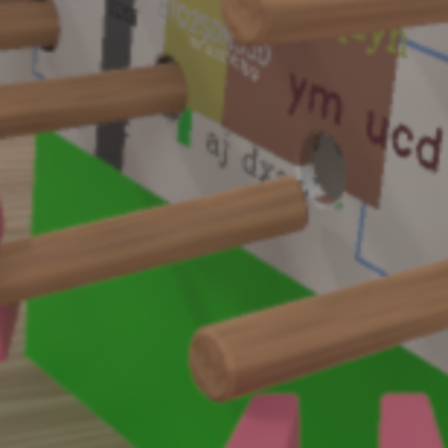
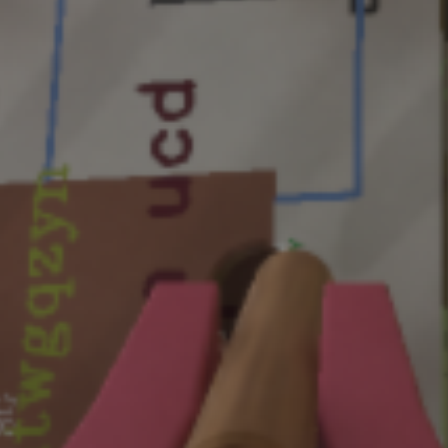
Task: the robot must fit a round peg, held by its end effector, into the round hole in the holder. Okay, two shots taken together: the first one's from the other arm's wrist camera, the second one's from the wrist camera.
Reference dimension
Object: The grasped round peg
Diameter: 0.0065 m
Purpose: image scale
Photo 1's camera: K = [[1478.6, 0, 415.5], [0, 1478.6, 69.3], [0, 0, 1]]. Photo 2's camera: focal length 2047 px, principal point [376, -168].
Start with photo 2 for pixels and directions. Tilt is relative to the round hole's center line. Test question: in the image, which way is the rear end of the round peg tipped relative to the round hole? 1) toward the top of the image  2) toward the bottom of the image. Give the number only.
2
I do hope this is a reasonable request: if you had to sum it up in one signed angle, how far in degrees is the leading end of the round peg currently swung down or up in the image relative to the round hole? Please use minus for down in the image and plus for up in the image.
+20°
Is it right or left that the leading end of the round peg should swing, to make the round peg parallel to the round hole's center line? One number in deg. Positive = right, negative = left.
12
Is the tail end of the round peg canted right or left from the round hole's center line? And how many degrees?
right, 12°
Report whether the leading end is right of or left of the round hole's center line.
right
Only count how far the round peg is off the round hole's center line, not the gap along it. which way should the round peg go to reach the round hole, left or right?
left
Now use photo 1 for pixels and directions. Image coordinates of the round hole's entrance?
[320, 169]
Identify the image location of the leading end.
[300, 202]
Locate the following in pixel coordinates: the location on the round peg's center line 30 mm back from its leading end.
[41, 265]
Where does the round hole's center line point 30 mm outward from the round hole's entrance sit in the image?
[96, 215]
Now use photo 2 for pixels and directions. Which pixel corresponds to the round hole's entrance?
[257, 297]
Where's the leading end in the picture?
[294, 289]
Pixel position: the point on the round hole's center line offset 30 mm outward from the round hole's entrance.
[137, 208]
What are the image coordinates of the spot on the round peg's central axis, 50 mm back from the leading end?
[258, 427]
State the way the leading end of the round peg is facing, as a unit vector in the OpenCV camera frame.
[0.00, 0.07, 1.00]
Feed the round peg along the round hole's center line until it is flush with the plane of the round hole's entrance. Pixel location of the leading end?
[302, 295]
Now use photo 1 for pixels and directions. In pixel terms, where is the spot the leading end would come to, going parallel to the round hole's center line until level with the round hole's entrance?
[316, 198]
